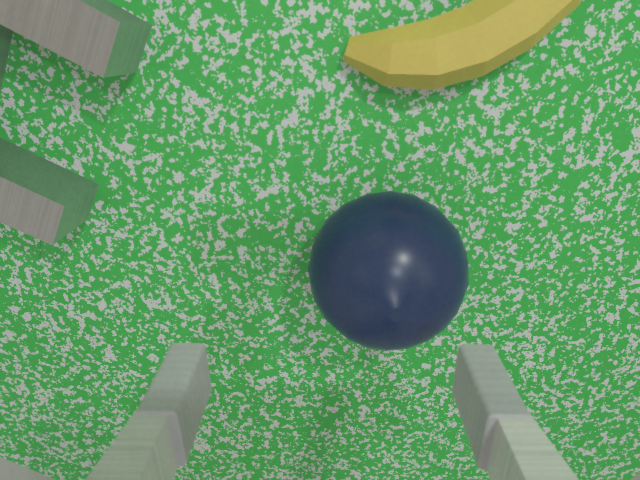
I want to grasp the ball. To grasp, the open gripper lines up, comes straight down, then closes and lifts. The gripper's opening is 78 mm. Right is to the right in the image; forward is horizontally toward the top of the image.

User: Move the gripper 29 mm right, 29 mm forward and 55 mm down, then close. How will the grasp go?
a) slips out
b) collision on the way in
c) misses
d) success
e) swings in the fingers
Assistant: a

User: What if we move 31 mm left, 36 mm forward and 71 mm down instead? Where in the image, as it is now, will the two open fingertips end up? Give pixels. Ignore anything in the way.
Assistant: (172, 190) and (351, 190)

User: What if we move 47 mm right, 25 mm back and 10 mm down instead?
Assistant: (352, 403) and (570, 405)

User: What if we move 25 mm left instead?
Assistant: (131, 366) and (375, 367)

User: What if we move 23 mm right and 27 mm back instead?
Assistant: (283, 430) and (511, 433)

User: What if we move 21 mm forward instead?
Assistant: (200, 313) and (462, 314)

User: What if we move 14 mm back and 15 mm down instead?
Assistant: (223, 368) and (438, 369)

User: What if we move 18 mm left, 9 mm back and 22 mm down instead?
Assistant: (180, 345) and (388, 346)
